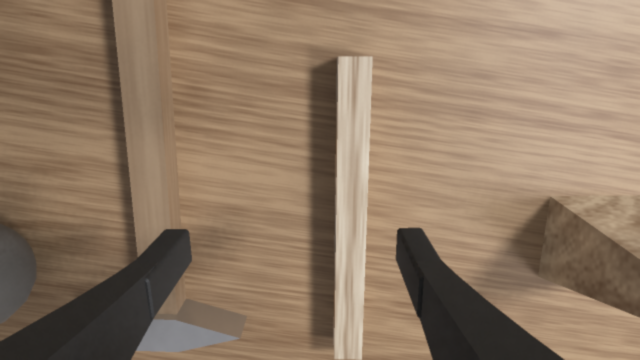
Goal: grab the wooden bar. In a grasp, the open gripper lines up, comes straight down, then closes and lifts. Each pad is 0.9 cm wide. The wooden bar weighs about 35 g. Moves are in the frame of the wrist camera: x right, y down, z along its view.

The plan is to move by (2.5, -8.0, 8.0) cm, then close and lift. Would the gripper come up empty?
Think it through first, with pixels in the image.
Open fingertips: (286, 71) and (414, 70)
Their height above the table: 0.5 cm
Way in: clear.
The fingers overlap it by 1.5 cm from their tips.
Width at the pads: 1.6 cm
Once gripped, the pads press on it head-on.
Weight: about 35 g
Center of mass: (350, 218), 8.2 cm horizontally from the middle of where it's gripped
The pads can hold that.
Answer: No.
